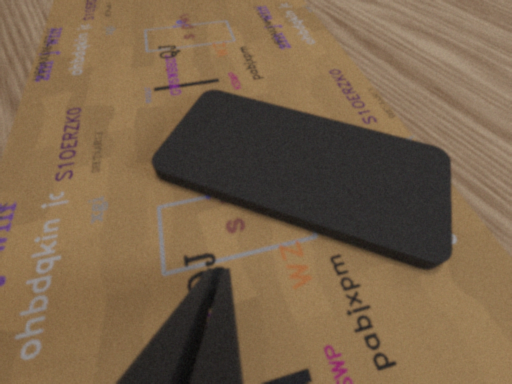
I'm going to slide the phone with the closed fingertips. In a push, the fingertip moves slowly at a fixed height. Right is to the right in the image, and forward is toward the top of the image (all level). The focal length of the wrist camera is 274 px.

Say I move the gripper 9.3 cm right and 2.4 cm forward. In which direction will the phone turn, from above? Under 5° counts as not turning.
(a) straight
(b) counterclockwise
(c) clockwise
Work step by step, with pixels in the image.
The push goes from (219, 275) to (422, 225).
In the image, it goes mostly right.
The center of mass is at (301, 163).
The push's line passes below the center of mass.
Pushing right, below the center of mass, turns it counterclockwise.
Answer: b

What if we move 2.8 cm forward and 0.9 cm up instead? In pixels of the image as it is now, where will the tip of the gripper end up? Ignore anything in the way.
(222, 206)

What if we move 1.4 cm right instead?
(254, 275)

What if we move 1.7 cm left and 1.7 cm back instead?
(172, 320)

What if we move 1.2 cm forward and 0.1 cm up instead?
(221, 247)
